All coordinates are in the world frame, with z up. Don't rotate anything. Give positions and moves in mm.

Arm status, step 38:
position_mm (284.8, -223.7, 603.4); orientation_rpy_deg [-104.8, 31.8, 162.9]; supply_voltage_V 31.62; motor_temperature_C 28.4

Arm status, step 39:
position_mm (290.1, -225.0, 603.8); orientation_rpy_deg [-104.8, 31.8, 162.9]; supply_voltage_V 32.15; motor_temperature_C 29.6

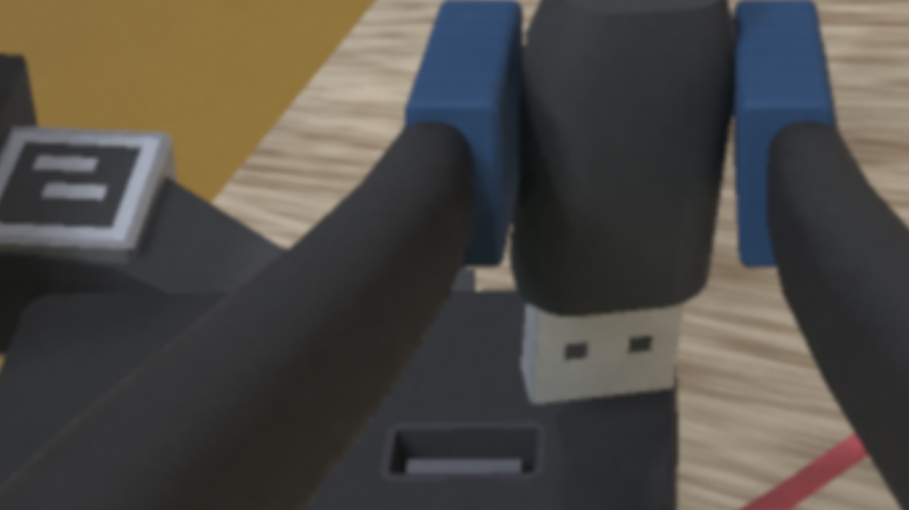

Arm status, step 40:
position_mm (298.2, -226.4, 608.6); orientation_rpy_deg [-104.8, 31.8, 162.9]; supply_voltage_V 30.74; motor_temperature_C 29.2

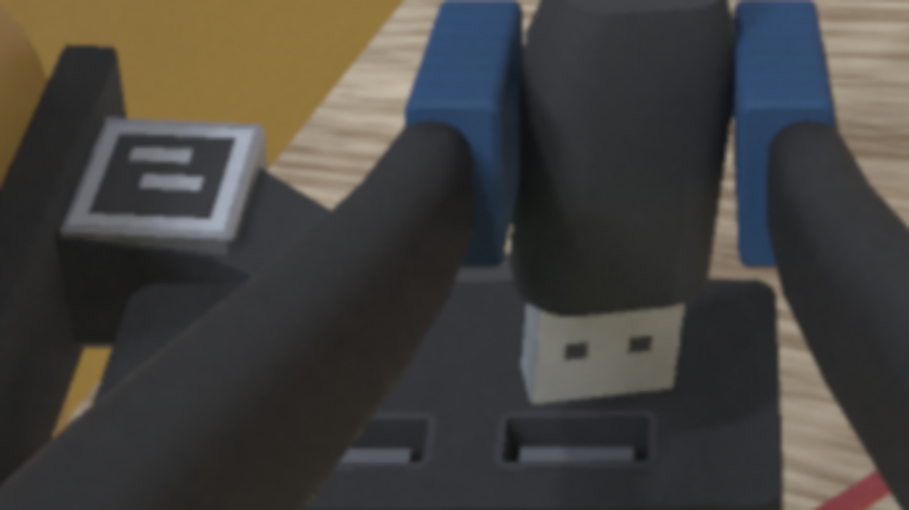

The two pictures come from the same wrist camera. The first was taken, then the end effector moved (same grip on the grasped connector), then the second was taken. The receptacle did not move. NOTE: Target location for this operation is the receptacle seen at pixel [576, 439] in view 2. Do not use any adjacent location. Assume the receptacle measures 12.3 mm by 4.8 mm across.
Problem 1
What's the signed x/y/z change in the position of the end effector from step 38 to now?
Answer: (13.4, -2.7, 5.2)
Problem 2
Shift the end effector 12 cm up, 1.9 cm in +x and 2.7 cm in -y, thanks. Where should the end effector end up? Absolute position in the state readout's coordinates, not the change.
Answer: (317.2, -253.4, 728.6)
